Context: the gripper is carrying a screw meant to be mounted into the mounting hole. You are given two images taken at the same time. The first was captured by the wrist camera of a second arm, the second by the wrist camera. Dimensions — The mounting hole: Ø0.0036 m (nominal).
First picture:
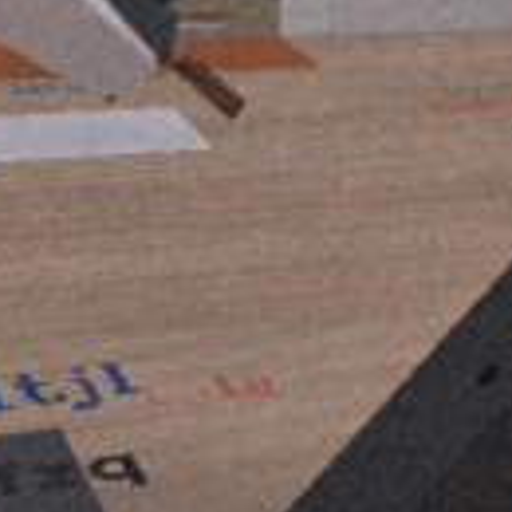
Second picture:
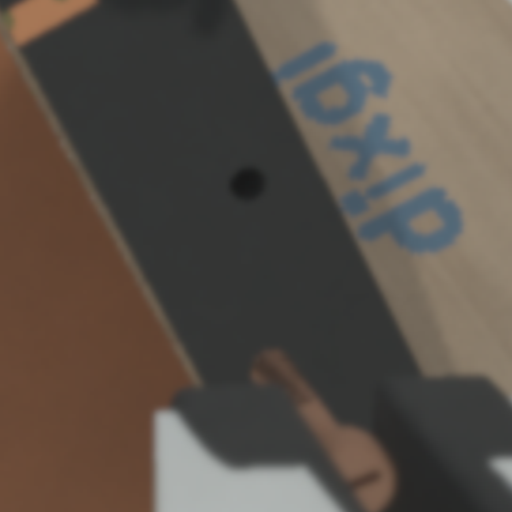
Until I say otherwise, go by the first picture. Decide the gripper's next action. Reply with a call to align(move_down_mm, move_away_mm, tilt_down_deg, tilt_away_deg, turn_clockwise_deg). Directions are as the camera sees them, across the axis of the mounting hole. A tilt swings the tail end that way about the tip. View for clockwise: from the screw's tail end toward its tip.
align(3.7, -8.8, 0, 0, 0)
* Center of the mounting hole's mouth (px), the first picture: [488, 373]
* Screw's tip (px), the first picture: [237, 110]
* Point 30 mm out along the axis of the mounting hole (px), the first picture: [321, 228]
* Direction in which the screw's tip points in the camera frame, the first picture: [0.59, 0.61, 0.53]
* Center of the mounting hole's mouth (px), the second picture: [247, 184]
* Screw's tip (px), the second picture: [270, 367]
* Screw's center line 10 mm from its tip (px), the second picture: [310, 425]
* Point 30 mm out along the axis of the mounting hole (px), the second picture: [342, 287]
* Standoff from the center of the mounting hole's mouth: 43 mm
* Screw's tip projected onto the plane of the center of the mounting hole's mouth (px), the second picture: [153, 197]
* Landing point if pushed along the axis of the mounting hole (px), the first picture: [479, 325]
